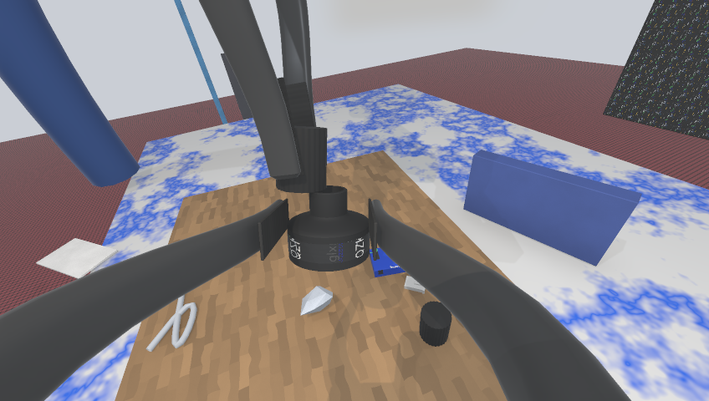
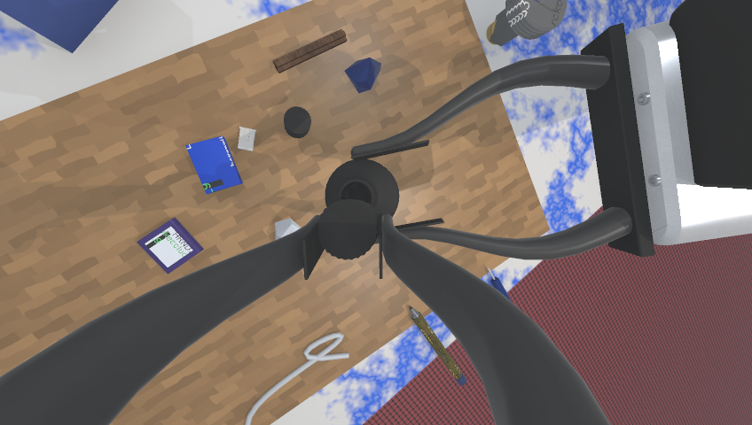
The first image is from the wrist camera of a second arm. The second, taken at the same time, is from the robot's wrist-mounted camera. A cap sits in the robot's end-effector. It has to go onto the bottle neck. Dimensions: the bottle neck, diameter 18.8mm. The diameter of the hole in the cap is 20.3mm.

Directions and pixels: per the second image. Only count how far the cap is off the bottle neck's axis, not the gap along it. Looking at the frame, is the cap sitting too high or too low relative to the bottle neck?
Too low
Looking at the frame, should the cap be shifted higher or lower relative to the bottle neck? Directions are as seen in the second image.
Higher
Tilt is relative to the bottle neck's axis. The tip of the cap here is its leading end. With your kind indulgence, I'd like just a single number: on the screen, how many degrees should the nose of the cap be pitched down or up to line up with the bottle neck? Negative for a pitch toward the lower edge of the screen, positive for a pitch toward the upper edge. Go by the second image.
+3.0°
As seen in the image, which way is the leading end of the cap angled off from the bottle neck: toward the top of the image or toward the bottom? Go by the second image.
bottom
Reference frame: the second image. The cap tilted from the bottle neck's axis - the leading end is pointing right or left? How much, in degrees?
Left, 1.8°
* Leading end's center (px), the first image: (301, 186)
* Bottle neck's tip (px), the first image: (328, 189)
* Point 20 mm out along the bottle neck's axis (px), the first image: (327, 147)
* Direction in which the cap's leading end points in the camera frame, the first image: [-0.05, 0.95, 0.29]
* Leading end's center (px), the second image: (356, 224)
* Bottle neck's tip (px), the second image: (356, 197)
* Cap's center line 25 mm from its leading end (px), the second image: (348, 228)
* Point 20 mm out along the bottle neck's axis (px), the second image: (348, 198)
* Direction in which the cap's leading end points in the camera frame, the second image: [0.07, -0.03, 1.00]
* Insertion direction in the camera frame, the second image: [0.10, -0.08, 0.99]
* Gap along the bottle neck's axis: 0.9 mm
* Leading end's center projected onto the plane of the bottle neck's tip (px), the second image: (357, 224)
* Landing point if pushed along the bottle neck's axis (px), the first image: (301, 188)
